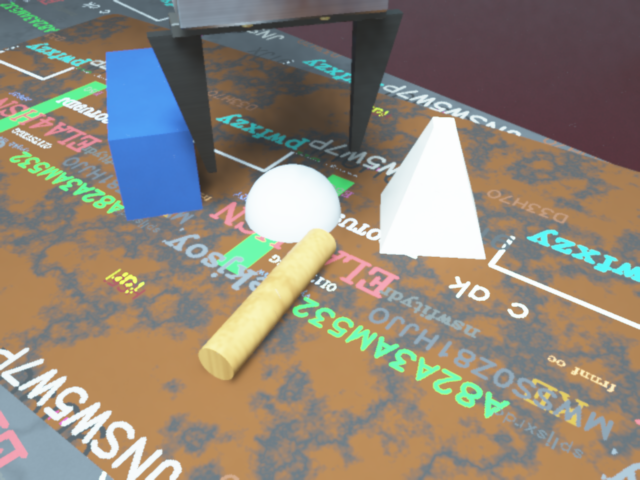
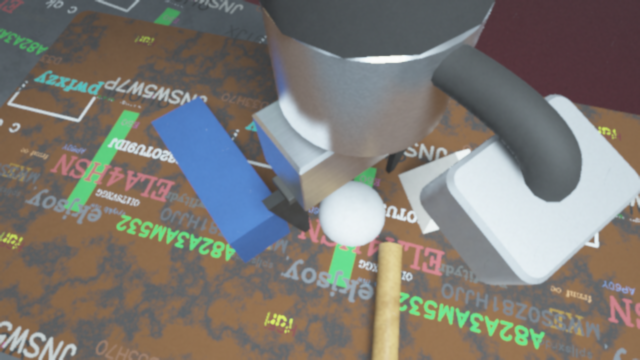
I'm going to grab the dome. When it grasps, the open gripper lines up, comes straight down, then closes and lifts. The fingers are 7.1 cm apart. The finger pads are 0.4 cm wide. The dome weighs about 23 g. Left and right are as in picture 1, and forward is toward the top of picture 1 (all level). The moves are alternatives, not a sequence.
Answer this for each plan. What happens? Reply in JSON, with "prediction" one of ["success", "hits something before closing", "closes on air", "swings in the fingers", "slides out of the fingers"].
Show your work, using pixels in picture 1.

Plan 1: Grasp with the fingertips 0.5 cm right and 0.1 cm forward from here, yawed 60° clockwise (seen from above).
Open fingertips: (250, 136) and (345, 186)
Their height above the table: 3.3 cm
Way in: clear.
Between the pads: nothing. They close 0.7 cm short of it.
Answer: {"prediction": "closes on air"}

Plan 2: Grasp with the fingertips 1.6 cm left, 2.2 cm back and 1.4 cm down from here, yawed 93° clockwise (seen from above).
Open fingertips: (243, 170) and (263, 250)
Their height above the table: 1.9 cm
Way in: clear.
Between the pads: nothing. They close 0.4 cm to the side of it.
Answer: {"prediction": "closes on air"}
